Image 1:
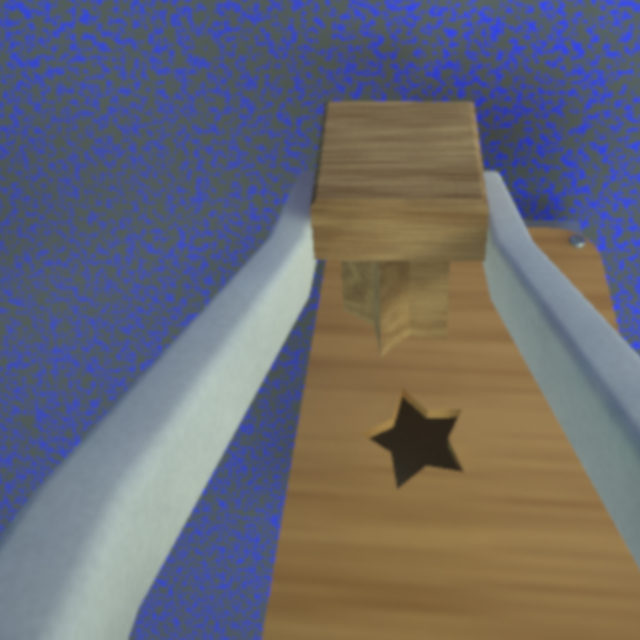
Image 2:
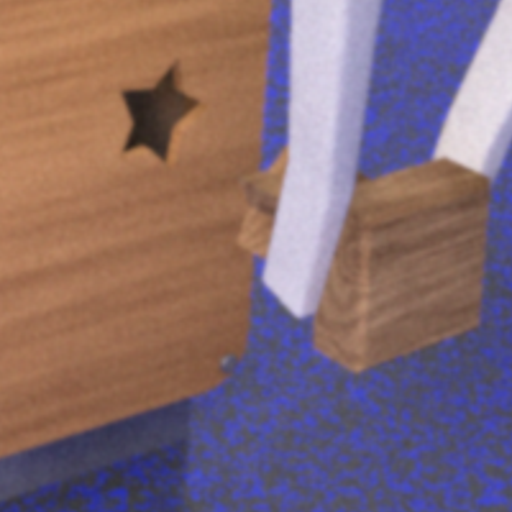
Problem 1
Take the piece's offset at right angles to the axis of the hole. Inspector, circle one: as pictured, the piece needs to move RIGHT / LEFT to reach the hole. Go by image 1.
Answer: Right

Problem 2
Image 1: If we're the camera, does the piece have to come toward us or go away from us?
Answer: toward us

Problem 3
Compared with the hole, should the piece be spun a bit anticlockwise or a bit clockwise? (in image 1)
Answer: clockwise
